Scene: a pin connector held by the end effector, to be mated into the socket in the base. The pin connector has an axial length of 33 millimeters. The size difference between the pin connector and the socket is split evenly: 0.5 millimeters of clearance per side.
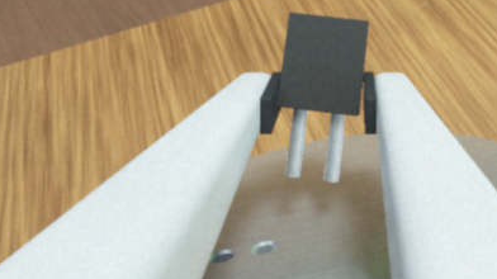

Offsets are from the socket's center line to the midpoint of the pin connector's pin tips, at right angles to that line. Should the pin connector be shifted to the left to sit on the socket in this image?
Yes

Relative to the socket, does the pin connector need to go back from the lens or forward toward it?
Forward toward the lens, 3.2 mm.

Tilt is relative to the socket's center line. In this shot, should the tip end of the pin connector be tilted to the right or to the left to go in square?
It should be tilted to the right.

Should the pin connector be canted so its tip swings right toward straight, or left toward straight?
Right

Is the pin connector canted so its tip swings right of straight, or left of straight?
Left

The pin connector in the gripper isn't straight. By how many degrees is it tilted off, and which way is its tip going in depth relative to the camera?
3°, tip toward the camera
